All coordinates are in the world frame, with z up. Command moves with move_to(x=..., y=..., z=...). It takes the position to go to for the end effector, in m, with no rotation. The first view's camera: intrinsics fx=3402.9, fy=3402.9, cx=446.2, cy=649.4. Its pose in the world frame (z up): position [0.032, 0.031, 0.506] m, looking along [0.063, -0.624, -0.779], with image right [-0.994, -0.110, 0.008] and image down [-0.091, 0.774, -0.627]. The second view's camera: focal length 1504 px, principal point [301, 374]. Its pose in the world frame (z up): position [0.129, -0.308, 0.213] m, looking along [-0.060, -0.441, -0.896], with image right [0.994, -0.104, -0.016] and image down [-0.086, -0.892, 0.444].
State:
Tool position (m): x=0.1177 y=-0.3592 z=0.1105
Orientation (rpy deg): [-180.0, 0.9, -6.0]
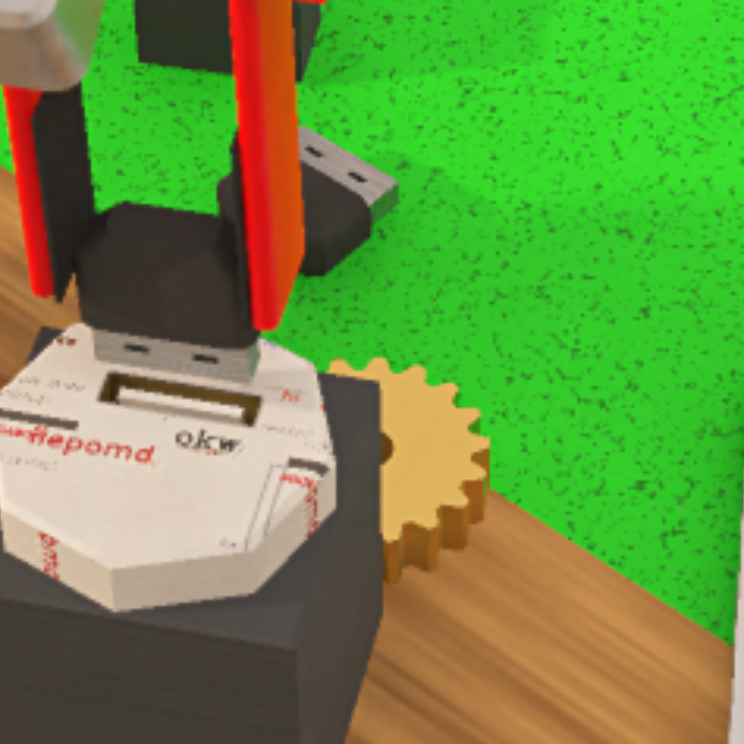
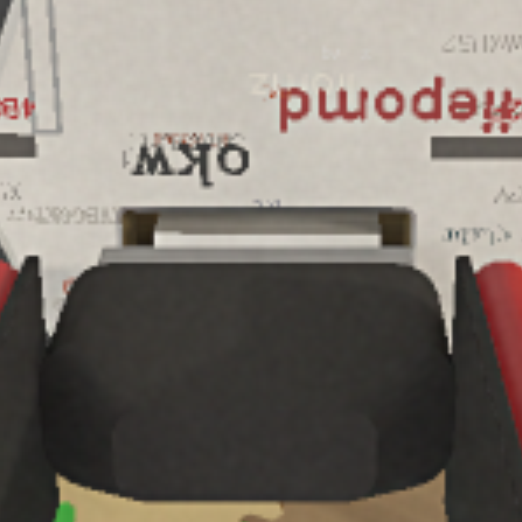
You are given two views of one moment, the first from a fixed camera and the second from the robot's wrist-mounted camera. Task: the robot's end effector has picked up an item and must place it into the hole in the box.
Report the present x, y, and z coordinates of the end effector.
x=0.1177 y=-0.3592 z=0.1105
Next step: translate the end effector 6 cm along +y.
move_to(x=0.1177, y=-0.2992, z=0.1105)
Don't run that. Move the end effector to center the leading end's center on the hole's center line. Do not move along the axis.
move_to(x=0.1180, y=-0.3603, z=0.1105)
